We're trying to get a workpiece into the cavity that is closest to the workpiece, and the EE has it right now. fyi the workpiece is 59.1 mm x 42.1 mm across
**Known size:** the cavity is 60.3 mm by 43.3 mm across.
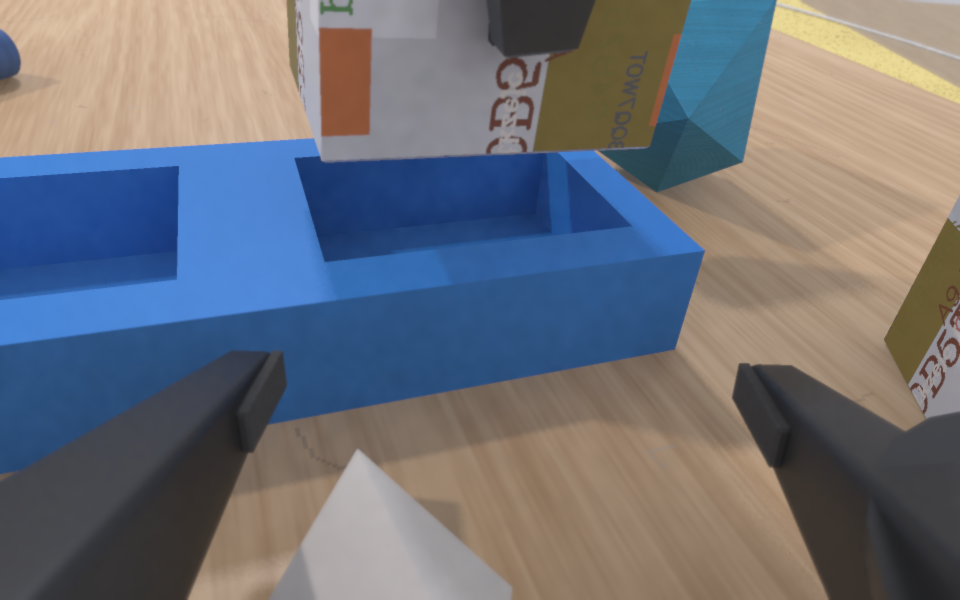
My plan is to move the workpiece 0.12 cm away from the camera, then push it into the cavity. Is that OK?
No. Tilt the workpiece's upper end 2° left, pivoting on its leading end. Then make that move, and guide it straight in.

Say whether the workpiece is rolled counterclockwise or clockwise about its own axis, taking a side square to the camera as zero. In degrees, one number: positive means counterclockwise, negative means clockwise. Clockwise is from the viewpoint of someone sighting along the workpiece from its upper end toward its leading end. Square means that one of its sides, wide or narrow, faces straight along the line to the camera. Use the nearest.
20
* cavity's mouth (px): (455, 190)
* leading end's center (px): (461, 107)
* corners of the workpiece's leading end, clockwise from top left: (293, 69), (554, 69), (643, 148), (325, 162)
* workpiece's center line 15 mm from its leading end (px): (469, 27)
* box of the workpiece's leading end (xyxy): [293, 69, 643, 162]
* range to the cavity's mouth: 14.5 cm
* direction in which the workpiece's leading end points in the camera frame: [-0.12, 0.80, 0.59]
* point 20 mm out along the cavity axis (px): (460, 96)
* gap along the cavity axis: 1.83 cm
